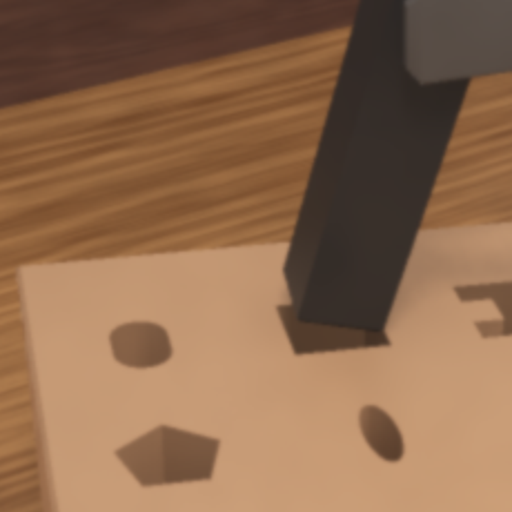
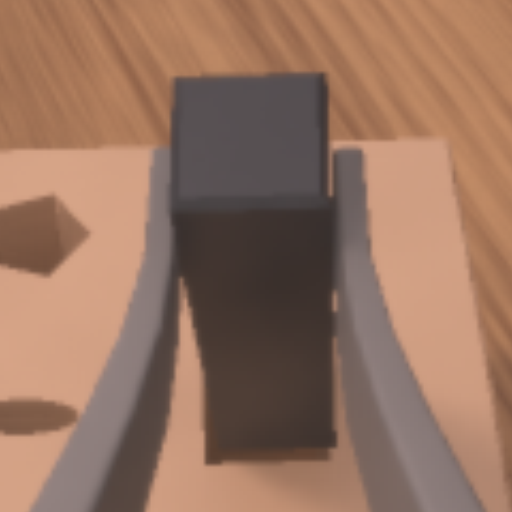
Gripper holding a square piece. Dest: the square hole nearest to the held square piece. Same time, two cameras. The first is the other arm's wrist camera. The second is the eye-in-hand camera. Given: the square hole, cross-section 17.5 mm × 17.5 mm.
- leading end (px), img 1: x=331, y=304
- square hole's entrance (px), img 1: x=332, y=325
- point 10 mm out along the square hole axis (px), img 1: x=334, y=275
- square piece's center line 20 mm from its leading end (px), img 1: x=362, y=205
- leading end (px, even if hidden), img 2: x=277, y=398
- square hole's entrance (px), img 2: x=264, y=411
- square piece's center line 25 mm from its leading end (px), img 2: x=269, y=325
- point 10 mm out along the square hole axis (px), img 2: x=265, y=370
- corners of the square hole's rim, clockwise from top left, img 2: x=201, y=364, x=321, y=360, x=330, y=459, x=204, y=464
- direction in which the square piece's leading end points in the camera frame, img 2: [0.05, 0.57, 0.82]
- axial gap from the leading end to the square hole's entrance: 3.2 mm
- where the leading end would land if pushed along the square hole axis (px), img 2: x=276, y=411
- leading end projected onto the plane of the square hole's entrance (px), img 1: x=330, y=320
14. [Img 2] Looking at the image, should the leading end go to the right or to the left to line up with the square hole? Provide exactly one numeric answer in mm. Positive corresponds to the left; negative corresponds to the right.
1.7
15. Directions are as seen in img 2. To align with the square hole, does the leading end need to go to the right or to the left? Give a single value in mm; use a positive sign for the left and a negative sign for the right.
1.7
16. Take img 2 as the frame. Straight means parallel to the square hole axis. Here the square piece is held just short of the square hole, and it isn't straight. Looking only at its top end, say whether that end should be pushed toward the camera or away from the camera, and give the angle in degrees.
Away from the camera, 13°
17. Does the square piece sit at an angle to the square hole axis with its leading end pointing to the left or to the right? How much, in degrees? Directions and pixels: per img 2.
3° right
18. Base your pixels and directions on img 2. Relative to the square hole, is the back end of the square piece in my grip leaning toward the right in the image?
No
